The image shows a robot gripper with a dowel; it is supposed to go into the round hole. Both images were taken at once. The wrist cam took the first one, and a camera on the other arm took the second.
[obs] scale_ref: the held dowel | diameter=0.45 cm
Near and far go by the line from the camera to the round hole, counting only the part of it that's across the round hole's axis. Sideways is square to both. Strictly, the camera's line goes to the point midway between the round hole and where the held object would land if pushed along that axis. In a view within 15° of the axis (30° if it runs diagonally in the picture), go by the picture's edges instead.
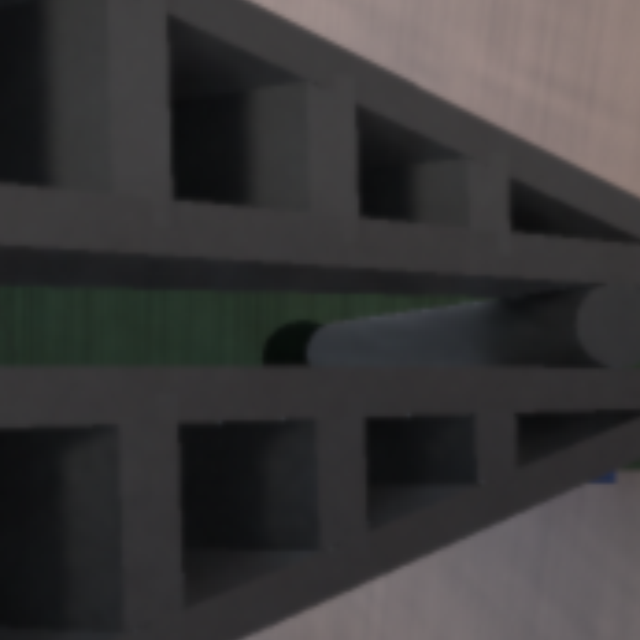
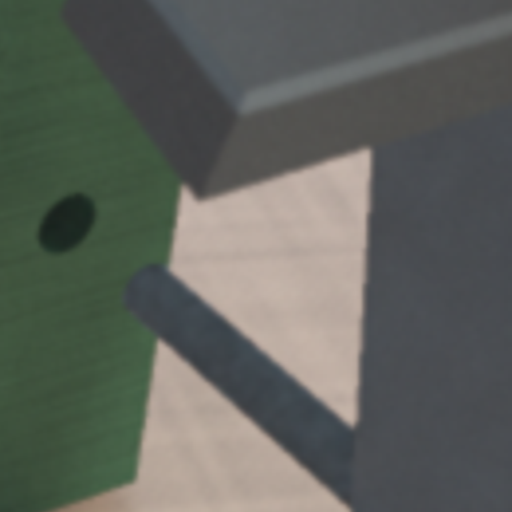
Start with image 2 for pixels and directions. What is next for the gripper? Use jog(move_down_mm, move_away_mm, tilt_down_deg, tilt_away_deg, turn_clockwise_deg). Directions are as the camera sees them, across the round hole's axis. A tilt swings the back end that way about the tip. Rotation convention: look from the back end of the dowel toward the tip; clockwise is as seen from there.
jog(0.4, 0.5, 1, 1, 0)
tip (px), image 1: (343, 353)
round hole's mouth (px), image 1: (304, 358)
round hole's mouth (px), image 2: (67, 224)
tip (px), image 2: (146, 288)
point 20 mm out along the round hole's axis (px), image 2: (222, 364)
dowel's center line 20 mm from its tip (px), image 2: (316, 437)
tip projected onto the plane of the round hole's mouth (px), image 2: (67, 217)
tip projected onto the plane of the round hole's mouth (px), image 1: (294, 358)
